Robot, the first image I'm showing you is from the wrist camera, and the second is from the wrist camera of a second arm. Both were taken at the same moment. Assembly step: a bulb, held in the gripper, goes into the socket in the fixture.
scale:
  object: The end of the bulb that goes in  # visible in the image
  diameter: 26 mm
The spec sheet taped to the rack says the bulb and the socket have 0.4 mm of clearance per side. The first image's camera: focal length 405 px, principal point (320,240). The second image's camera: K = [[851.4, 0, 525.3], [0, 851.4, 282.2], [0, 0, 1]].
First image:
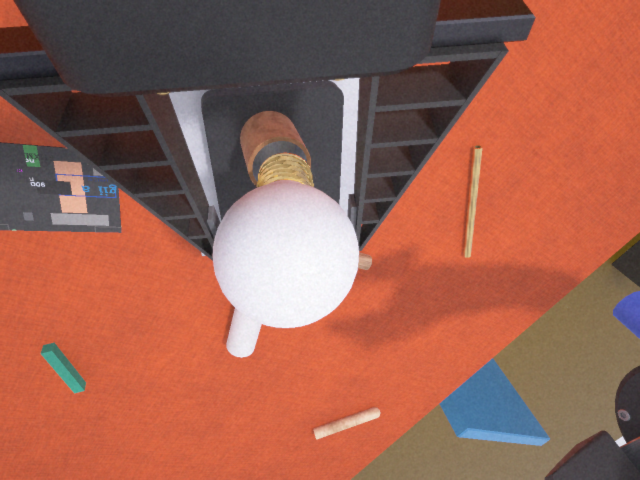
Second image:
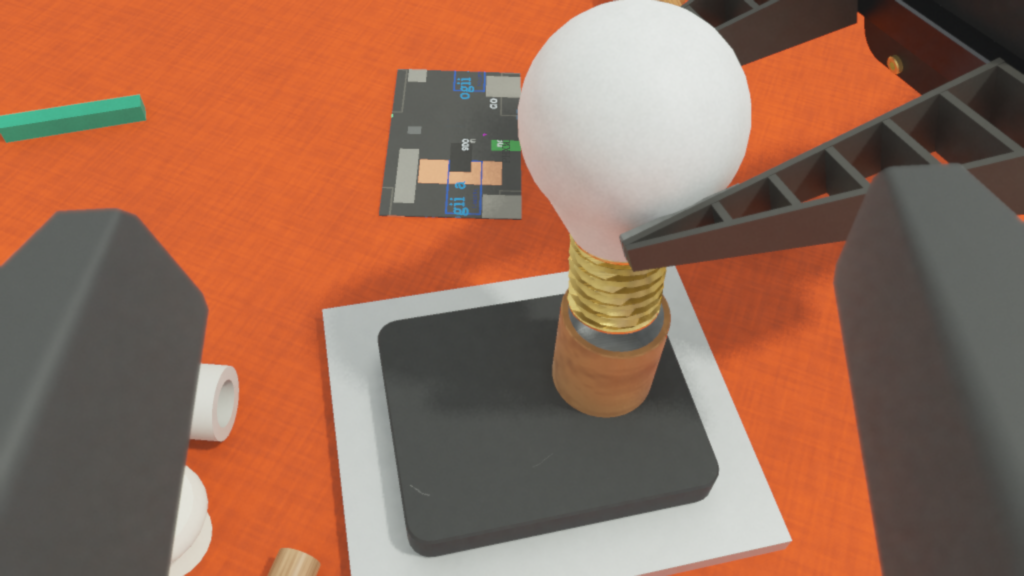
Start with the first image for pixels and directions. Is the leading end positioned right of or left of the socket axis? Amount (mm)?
Right, 1 mm
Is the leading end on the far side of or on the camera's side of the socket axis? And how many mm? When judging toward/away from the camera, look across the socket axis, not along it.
Far side, 2 mm
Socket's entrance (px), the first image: (280,167)
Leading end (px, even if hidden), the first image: (285,176)
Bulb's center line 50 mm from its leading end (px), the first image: (286,241)
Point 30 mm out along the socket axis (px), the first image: (293,199)
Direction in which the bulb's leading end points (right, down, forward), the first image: [-0.08, -0.62, 0.78]
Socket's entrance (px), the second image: (616,311)
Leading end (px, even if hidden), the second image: (613,303)
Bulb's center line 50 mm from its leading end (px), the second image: (629,147)
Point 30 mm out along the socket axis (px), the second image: (632,242)
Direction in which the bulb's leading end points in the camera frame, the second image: [0.00, 0.74, 0.67]
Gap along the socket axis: 6 mm
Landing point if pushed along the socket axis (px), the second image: (611,315)
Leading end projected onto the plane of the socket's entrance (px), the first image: (282,170)
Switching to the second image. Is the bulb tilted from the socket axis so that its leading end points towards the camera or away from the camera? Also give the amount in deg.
Towards, 10°
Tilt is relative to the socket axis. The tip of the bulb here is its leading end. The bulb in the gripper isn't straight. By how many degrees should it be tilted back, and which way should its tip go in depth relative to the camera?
10°, tip away from the camera
